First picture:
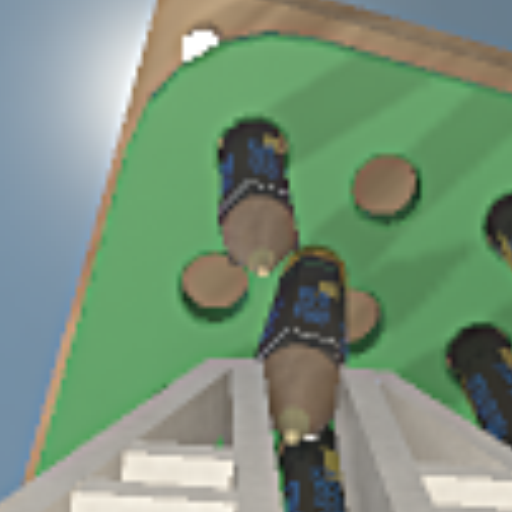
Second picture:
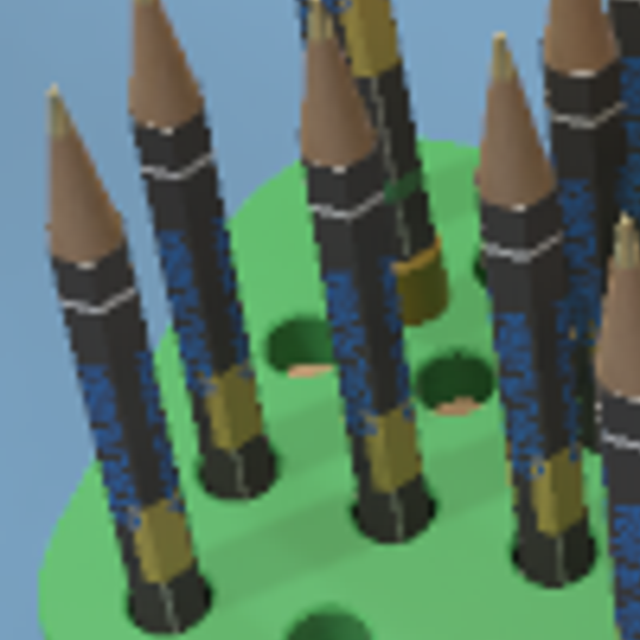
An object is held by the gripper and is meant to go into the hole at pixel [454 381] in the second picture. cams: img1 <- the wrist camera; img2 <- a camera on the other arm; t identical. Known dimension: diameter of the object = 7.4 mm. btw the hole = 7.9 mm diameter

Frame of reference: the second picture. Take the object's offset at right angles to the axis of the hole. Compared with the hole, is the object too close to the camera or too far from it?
Too far

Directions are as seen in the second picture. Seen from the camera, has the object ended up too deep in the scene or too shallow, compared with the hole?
Too deep

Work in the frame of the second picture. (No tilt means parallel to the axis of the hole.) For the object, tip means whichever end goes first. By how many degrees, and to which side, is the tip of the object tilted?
2° to the right

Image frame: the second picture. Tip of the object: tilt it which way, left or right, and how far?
2° to the left

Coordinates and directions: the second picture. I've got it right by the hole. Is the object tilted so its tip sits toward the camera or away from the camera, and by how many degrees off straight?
Tip toward the camera, 6°

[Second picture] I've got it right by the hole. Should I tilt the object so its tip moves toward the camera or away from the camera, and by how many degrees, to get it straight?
Tip away from the camera, 6°

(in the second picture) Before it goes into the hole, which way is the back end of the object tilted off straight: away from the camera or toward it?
The back end is tilted 6° away from the camera.

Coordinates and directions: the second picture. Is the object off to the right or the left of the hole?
It's off to the left.
